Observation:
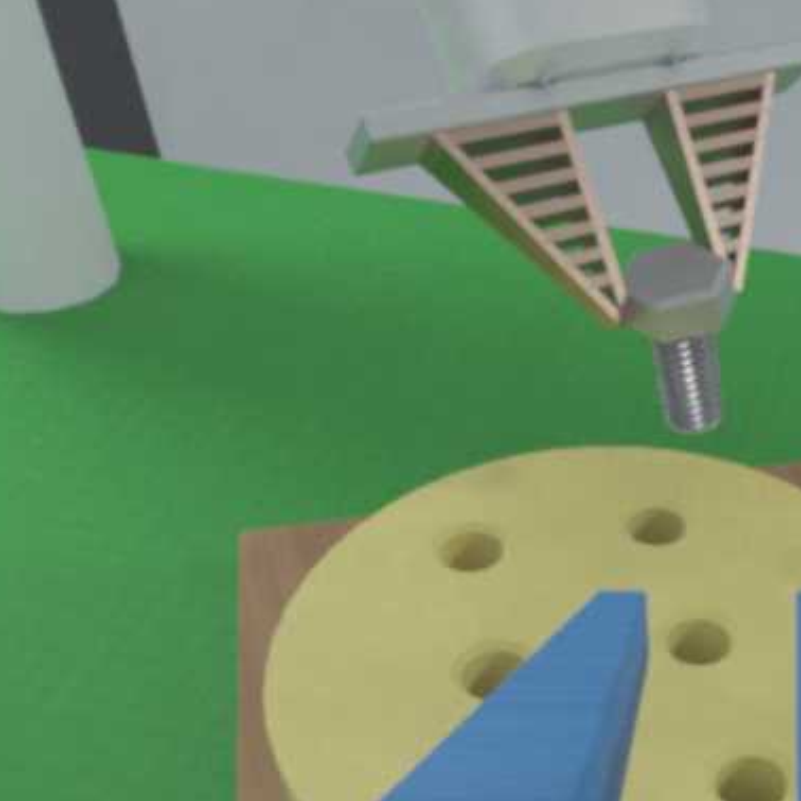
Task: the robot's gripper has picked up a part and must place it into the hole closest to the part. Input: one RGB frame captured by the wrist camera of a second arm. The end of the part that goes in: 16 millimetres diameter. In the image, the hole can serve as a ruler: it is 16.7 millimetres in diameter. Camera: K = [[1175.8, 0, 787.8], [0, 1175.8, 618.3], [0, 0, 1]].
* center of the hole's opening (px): (656, 521)
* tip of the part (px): (694, 415)
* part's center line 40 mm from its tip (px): (675, 284)
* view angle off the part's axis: 51 deg
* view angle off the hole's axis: 51 deg
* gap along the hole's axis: 31 mm
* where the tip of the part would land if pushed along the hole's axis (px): (690, 507)
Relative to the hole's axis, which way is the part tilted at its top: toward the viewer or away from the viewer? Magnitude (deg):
toward, 5 deg
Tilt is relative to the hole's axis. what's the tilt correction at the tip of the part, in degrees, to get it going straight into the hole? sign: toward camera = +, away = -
+5°
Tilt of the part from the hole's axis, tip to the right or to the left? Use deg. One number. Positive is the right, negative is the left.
8
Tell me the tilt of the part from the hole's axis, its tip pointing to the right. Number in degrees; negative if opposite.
8
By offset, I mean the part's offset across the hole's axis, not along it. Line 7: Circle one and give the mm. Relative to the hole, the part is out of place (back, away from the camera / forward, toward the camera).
Back, away from the camera, 6 mm
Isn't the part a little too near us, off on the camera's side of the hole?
No
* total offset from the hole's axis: 12 mm
